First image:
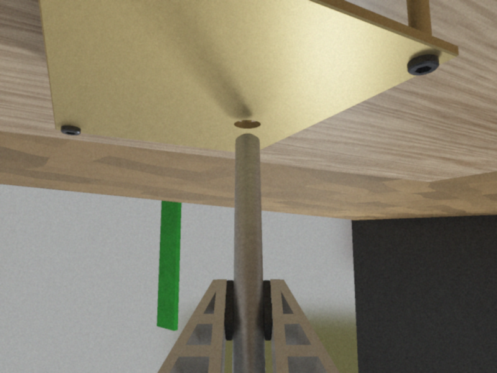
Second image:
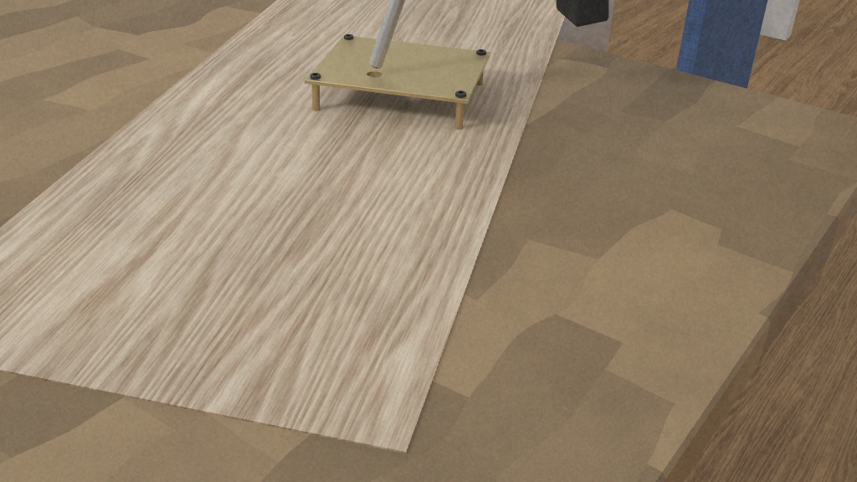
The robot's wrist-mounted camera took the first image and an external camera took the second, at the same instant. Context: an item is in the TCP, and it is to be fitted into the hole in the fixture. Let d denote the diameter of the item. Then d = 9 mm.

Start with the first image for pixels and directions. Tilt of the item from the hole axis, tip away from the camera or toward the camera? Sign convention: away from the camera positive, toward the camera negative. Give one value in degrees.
+18
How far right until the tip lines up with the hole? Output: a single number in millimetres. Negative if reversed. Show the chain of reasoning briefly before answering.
Tip at x=247, y=138, hole at x=247, y=124
Gap along the axis ≈ 5.3 mm
Pushed straight in, it lands at x=247, y=124
Its miss has a component of 0.1 px right
Scale that way ≈ 2.68 px/mm
Offset = 0.1 / 2.68 = 0.0 mm
=> 0.0
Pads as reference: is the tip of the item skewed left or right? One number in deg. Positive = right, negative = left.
0
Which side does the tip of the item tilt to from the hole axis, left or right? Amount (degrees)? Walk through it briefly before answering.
Tip at x=247, y=138
50 mm back along its center line: x=248, y=273
If it were straight, that would be at x=247, y=276
The difference has a component of 0.8 px right
At about 3.05 px/mm, that's 0.8 / 3.05 = 0.3 mm
Its rear end leans asin(0.3 / 50) = 0° that way
=> 0°
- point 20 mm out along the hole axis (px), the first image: x=247, y=177
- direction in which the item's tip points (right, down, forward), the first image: [-0.01, -0.89, 0.45]
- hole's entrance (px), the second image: x=374, y=74
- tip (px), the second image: x=374, y=66
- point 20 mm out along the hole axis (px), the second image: x=374, y=44
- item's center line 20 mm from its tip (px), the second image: x=384, y=37
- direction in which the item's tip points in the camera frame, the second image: [-0.34, 0.83, 0.44]
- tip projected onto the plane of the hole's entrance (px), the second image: x=374, y=74
